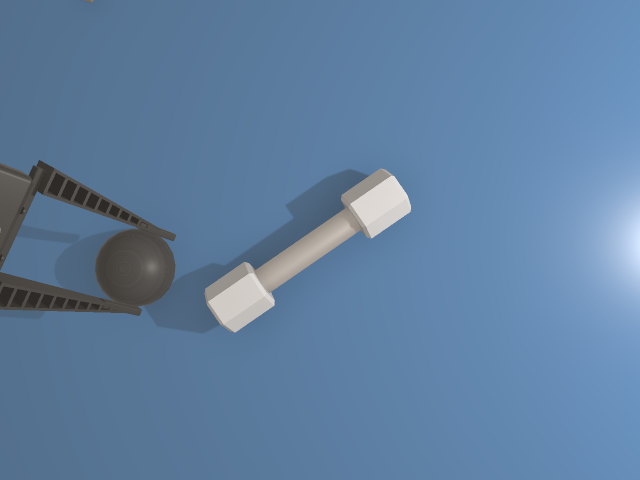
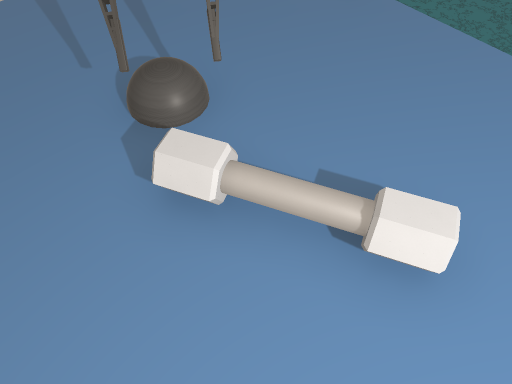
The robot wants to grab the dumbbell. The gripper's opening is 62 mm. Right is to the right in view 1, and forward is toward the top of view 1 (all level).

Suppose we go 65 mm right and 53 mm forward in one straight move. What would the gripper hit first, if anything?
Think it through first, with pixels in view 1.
Path of the gripper's tip: (155, 274) to (233, 209)
Height above the table: 57 mm to 57 mm
Nothing is in the way.
Answer: Nothing
